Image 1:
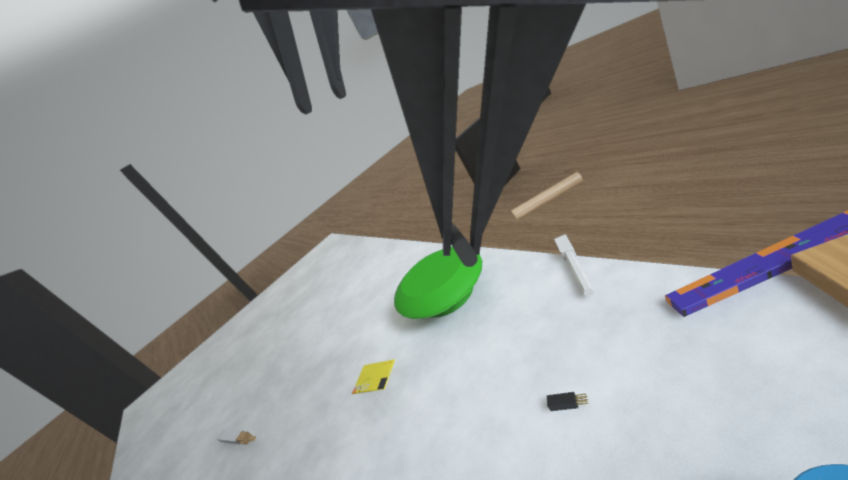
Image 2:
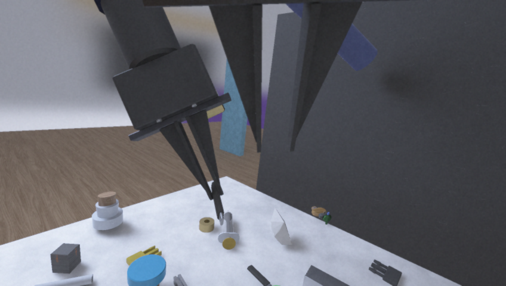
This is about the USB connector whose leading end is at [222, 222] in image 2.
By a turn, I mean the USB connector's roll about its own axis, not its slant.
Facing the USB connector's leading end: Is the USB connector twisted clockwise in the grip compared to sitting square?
yes
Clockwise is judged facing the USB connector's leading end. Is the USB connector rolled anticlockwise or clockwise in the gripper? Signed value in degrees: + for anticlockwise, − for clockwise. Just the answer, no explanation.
-30
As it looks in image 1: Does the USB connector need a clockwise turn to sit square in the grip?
yes
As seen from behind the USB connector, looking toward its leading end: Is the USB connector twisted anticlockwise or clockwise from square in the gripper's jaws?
anticlockwise
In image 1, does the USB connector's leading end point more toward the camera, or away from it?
away
